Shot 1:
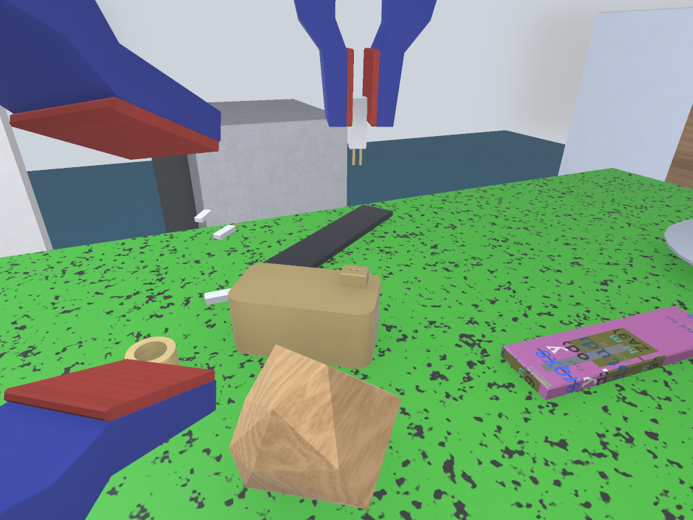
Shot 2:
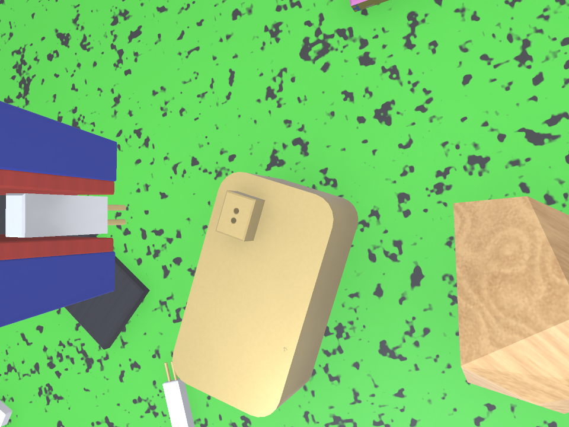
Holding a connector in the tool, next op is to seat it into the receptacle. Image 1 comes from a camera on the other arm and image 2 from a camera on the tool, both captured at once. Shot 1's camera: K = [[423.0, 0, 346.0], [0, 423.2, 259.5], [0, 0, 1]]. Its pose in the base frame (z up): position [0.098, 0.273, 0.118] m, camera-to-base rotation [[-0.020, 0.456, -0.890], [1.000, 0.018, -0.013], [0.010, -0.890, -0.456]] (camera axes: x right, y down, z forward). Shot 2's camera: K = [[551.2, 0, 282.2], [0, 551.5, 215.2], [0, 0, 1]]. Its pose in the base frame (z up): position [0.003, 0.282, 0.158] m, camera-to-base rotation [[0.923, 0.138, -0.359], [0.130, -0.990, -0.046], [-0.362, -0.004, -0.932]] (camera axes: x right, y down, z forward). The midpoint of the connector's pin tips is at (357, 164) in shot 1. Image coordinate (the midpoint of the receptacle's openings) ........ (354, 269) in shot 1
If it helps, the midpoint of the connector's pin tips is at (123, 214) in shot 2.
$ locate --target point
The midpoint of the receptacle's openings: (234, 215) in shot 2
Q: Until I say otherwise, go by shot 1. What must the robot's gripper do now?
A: Twist the connector 17° clockwise, as seen from its rear end. Then slide it straight in.
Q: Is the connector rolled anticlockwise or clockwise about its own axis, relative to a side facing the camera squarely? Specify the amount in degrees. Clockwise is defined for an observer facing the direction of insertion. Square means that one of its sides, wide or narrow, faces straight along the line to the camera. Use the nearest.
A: Can't tell exactly from this view: somewhere between 16° clockwise and 33° anticlockwise. I'd look again from closer, or from another side.
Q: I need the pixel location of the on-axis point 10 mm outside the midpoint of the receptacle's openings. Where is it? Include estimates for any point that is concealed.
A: (355, 248)
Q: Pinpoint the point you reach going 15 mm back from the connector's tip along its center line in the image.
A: (357, 123)
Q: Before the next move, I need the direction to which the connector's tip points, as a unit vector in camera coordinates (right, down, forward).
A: [0.00, 0.89, 0.45]
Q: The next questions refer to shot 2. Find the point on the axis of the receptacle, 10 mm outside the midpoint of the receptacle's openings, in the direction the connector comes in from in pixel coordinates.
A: (215, 215)
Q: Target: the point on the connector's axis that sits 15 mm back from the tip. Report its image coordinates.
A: (61, 215)
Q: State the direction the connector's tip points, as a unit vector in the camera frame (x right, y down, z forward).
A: [0.37, 0.00, 0.93]
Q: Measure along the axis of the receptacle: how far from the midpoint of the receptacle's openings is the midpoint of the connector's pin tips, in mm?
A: 44.5 mm
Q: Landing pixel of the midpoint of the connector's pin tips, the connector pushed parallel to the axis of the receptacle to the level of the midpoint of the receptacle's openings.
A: (234, 215)
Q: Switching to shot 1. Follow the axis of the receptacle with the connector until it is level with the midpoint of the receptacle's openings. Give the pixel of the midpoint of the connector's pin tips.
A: (354, 269)
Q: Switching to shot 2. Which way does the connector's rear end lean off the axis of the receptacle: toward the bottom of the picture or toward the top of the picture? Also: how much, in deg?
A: 0°
